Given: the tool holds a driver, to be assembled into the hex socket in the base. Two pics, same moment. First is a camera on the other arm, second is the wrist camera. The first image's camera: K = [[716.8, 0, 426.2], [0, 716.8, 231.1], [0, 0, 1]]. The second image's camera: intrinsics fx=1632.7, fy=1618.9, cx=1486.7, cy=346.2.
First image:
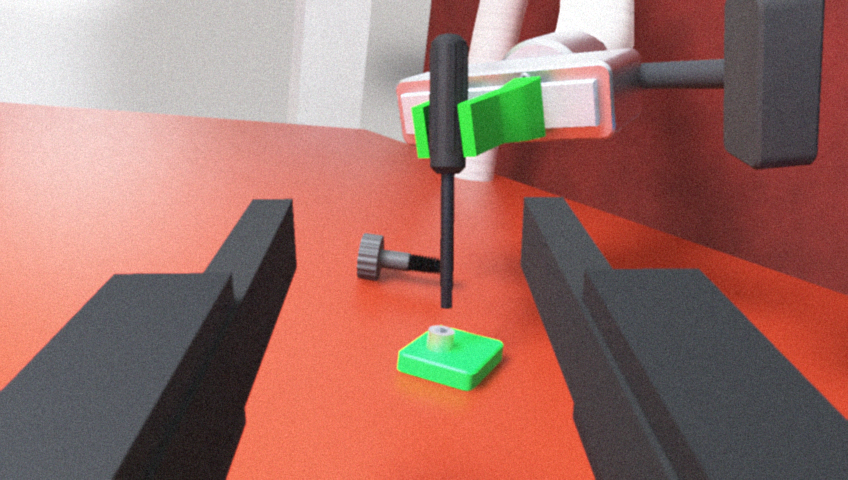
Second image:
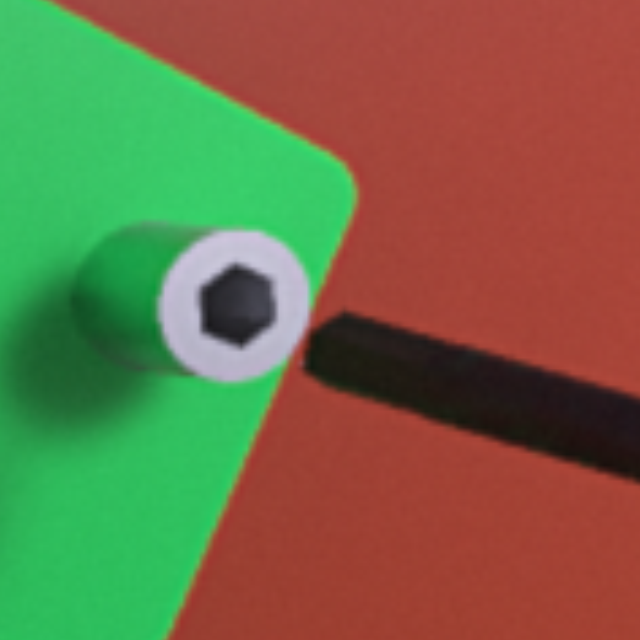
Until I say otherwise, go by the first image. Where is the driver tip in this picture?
(446, 308)

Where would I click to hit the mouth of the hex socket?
(441, 330)

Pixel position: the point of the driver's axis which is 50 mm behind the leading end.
(447, 198)

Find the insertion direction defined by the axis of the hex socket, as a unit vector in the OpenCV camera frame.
[-0.12, 0.97, 0.22]

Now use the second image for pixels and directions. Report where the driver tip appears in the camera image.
(330, 347)

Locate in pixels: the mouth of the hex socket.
(238, 305)

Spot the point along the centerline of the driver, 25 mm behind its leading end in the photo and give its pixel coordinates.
(626, 436)

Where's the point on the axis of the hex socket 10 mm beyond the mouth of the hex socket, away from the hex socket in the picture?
(341, 317)

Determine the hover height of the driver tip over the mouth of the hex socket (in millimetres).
10.2 mm

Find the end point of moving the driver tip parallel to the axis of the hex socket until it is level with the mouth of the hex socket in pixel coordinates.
(225, 334)

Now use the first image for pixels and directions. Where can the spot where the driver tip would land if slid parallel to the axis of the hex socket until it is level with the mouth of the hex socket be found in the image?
(443, 328)

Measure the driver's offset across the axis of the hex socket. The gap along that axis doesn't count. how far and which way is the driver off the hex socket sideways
0.8 mm right

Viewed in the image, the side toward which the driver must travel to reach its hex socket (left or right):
Left

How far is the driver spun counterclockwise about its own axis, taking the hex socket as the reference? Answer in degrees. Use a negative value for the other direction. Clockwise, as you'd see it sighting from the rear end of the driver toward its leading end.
-7.1

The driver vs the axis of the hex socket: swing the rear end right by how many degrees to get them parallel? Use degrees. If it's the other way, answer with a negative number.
6.8

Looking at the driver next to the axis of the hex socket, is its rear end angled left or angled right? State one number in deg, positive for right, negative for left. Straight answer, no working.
-6.8

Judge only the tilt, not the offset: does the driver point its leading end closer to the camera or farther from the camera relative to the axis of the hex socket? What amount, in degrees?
Closer, 9.7°

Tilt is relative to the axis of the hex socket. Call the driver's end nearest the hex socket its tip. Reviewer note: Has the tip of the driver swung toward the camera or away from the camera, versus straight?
The tip has swung 9.7° toward the camera.

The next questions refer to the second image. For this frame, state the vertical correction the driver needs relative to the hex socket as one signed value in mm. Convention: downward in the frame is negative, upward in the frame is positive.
+2.4 mm

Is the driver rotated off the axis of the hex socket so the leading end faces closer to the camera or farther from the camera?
Closer

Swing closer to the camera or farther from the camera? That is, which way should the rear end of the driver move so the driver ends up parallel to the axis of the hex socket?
Closer
